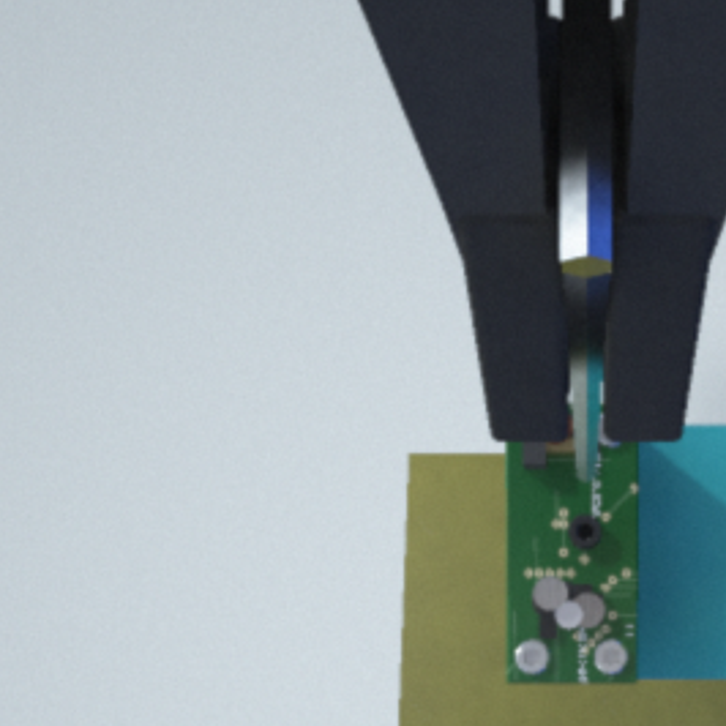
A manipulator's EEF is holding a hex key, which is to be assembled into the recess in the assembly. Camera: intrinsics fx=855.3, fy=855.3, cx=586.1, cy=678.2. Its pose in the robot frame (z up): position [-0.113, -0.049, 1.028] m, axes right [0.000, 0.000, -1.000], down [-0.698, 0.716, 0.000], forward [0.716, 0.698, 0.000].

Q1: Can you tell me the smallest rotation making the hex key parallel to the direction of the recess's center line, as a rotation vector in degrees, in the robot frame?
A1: [0, 0, 0]

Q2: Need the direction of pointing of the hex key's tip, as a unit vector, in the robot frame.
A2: [0.77, 0.64, 0.00]

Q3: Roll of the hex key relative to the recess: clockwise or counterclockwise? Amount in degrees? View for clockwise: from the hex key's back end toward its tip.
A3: Can't tell exactly from this view: somewhere between 25° clockwise and 13° counterclockwise. A closer look or another angle would help.

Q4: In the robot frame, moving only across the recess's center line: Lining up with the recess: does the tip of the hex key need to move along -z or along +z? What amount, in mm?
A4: 0 mm

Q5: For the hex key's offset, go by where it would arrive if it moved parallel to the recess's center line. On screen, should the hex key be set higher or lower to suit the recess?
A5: lower
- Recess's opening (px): (585, 531)
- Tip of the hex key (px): (586, 472)
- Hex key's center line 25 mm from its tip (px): (586, 438)
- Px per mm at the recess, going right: 5.1
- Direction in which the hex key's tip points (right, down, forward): [0.00, -0.07, 1.00]
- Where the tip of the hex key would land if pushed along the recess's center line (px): (586, 503)
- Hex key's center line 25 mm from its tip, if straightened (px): (586, 438)
